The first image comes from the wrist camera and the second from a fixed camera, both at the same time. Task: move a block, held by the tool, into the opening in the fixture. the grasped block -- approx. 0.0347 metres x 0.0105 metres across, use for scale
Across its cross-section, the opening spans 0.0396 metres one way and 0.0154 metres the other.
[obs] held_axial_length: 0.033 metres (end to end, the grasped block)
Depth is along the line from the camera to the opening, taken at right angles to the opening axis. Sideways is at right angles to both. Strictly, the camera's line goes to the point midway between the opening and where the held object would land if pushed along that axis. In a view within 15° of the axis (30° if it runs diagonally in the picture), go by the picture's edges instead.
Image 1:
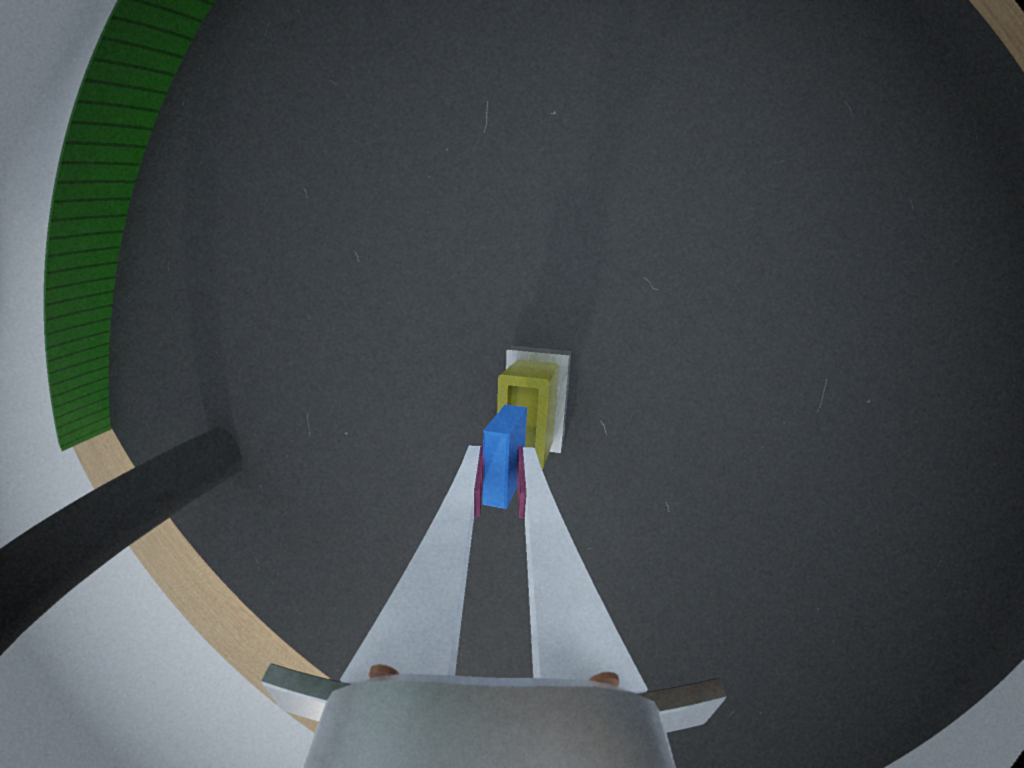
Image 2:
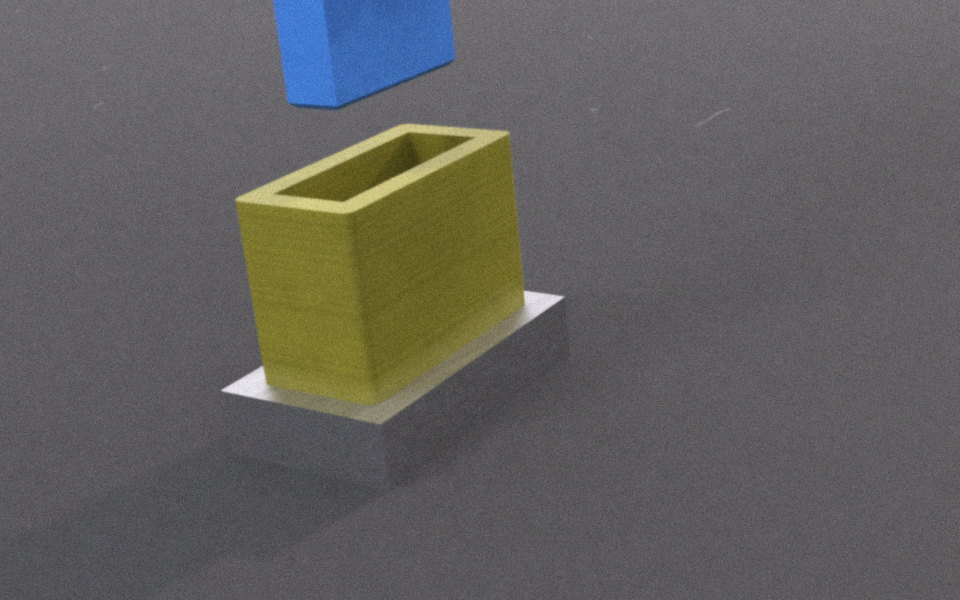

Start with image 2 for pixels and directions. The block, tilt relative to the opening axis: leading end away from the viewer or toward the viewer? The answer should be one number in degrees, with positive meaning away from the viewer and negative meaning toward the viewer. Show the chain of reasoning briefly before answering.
Leading end at (375, 85)
10 mm back along its center line: (368, 28)
If it were straight, that would be at (368, 28)
The difference has a component of 0.0 px away from the viewer
At about 1.07 px/mm, that's 0.0 / 1.07 = 0.0 mm
Its tail end leans asin(0.0 / 10) = 0° that way
Answer: 0
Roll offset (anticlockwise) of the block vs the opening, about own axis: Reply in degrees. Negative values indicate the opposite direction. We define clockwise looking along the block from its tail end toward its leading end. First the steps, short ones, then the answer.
Across its leading end, its midline runs from (356, 84) to (395, 86)
Matched to the opening, that would run from (356, 84) to (395, 86)
So it's rolled about 0°
Answer: 0
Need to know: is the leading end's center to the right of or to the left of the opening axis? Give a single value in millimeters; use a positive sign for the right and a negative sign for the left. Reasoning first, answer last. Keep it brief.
Leading end at (375, 85), opening at (378, 164)
Gap along the axis ≈ 13.7 mm
Pushed straight in, it lands at (385, 160)
Its miss has a component of 7.3 px to the right
Scale that way ≈ 5.63 px/mm
Offset = 7.3 / 5.63 = 1.3 mm
Answer: 1.3
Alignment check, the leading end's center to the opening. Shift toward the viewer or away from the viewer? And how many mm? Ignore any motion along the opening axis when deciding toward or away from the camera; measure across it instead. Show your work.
Image 2: leading end at (375, 85), opening at (378, 164)
Image 1: leading end at (514, 439), opening at (521, 424)
Let g be the gap along the axis, d the offset away from image 2's camera, and s the offset to the right in image 2
s ≈ 1.3 mm
In image 2 it looks 13.7 mm out along the axis: 0.96 g + 0.27 d = 13.7
In image 1 it looks 1.1 mm across the axis (right is positive): 0.91 d - 0.42 s = 1.1
Solving: g = 13.8 mm, d = 1.8 mm
Answer: toward, 1.8 mm
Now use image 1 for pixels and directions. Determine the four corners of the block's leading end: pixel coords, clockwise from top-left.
(507, 406), (525, 408), (521, 470), (505, 468)
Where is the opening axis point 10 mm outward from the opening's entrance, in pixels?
(516, 432)
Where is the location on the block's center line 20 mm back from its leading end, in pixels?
(503, 458)
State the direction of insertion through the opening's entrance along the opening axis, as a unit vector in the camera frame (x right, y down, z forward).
[0.27, -0.27, 0.93]
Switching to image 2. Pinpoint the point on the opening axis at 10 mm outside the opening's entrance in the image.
(371, 109)
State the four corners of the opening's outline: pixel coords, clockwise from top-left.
(272, 194), (408, 132), (475, 137), (343, 202)
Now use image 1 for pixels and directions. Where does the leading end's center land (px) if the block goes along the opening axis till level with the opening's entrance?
(521, 428)
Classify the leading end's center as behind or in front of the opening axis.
behind
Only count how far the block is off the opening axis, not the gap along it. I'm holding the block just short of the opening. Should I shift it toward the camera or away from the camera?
I should shift it toward the camera.
